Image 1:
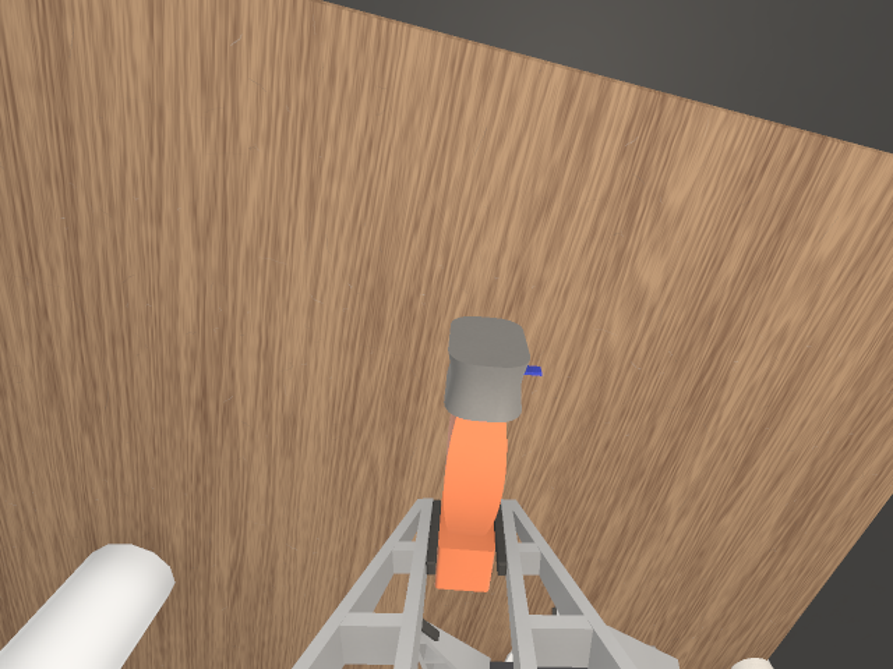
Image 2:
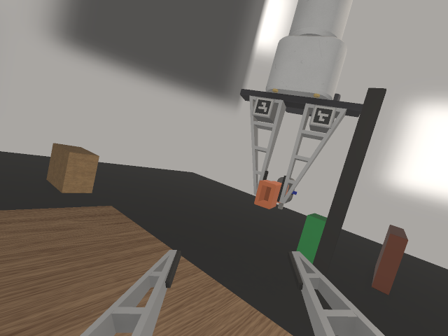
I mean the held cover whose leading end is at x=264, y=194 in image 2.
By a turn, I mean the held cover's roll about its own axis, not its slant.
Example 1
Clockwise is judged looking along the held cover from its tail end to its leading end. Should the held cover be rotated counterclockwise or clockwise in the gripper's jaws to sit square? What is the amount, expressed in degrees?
0 degrees

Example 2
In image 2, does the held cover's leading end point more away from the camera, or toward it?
toward

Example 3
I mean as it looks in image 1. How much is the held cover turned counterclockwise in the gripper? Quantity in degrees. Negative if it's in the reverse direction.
0
